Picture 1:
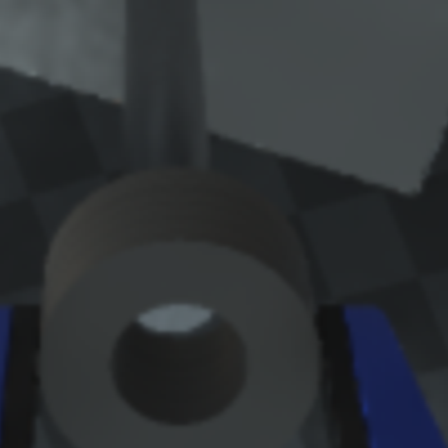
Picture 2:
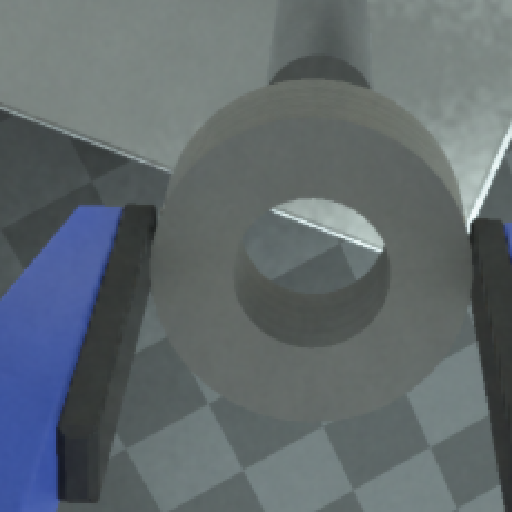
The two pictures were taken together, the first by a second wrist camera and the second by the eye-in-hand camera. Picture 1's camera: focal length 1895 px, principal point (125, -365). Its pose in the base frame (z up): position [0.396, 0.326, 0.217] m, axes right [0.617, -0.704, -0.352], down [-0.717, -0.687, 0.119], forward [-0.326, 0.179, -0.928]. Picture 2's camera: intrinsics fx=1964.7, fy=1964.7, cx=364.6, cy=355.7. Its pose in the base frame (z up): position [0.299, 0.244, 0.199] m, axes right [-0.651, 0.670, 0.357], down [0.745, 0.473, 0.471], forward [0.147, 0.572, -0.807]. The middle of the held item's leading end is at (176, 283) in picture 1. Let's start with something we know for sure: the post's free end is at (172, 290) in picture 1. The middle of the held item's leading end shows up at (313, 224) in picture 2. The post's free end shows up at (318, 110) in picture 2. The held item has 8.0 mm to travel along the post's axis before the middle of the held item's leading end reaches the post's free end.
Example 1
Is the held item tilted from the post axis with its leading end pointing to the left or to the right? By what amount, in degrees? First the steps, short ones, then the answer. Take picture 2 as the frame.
Leading end at (313, 224)
10 mm back along its center line: (311, 273)
If it were straight, that would be at (311, 273)
The difference has a component of 0.0 px to the left
At about 15.68 px/mm, that's 0.0 / 15.68 = 0.0 mm
Its back end leans asin(0.0 / 10) = 0° that way
=> 0 degrees
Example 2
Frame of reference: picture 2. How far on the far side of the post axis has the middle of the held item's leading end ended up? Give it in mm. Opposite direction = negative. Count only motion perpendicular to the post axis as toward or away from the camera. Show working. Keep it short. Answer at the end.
Picture 2: leading end at (313, 224), post at (318, 110)
Picture 1: leading end at (176, 283), post at (172, 290)
Let g be the gap along the axis, d the offset away from picture 2's camera, and s the offset to the right in picture 2
s ≈ -0.1 mm
In picture 2 it looks 7.8 mm out along the axis: 0.25 g + 0.97 d = 7.8
In picture 1 it looks -0.5 mm out along the axis: 0.56 g - 0.83 d - 0.03 s = -0.5
Solving: g = 8.0 mm, d = 6.0 mm
=> 6.0
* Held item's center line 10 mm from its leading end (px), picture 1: (179, 363)
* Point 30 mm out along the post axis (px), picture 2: (313, 243)
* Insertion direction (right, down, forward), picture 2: [-0.01, -0.37, 0.93]
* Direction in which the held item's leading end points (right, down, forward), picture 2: [-0.01, -0.37, 0.93]
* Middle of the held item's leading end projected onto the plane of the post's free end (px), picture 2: (314, 190)
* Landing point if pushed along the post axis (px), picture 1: (173, 225)
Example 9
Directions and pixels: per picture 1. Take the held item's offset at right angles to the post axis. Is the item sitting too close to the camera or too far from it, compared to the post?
Too close
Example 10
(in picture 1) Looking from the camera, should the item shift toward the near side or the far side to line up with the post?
Far side
